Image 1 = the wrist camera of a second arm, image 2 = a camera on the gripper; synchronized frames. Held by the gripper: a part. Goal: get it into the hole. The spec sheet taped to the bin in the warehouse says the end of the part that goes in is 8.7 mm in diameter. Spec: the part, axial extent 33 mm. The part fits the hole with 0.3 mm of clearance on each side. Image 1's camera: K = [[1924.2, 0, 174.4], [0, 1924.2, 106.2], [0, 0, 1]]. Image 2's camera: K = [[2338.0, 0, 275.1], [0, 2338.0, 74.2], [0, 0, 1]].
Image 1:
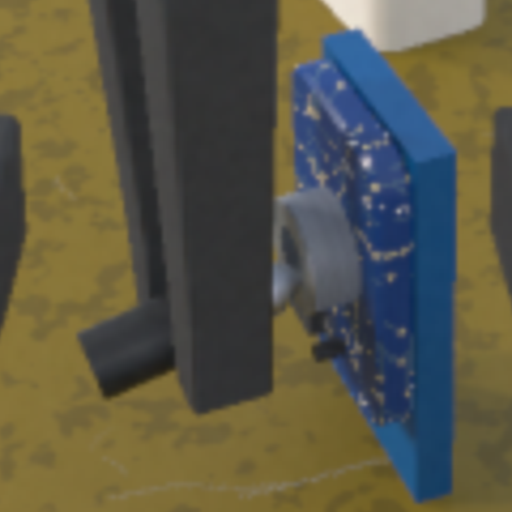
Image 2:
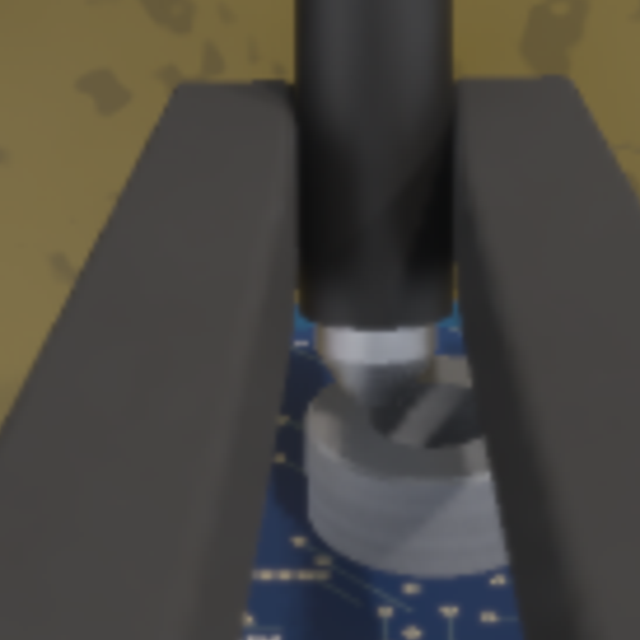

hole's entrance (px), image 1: (291, 256)
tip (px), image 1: (294, 275)
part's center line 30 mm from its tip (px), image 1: (111, 358)
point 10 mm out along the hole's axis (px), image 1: (229, 273)
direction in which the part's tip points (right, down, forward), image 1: [0.91, -0.40, 0.09]
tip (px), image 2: (376, 398)
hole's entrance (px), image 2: (433, 414)
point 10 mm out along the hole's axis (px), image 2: (432, 288)
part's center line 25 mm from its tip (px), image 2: (373, 52)
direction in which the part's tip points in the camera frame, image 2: [0.02, 0.99, 0.17]
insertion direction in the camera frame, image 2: [0.03, 0.93, 0.37]
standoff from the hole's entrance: 1 mm
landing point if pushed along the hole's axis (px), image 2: (376, 411)
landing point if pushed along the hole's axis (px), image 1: (301, 274)
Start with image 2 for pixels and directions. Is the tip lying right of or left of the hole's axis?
left
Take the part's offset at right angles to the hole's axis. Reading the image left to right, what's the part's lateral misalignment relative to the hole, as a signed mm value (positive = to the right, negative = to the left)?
-4 mm
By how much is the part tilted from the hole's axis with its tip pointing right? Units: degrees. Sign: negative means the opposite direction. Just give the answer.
0
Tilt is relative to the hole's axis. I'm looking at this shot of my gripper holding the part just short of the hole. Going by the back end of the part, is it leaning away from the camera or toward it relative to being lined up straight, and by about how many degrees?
Away from the camera, 12°
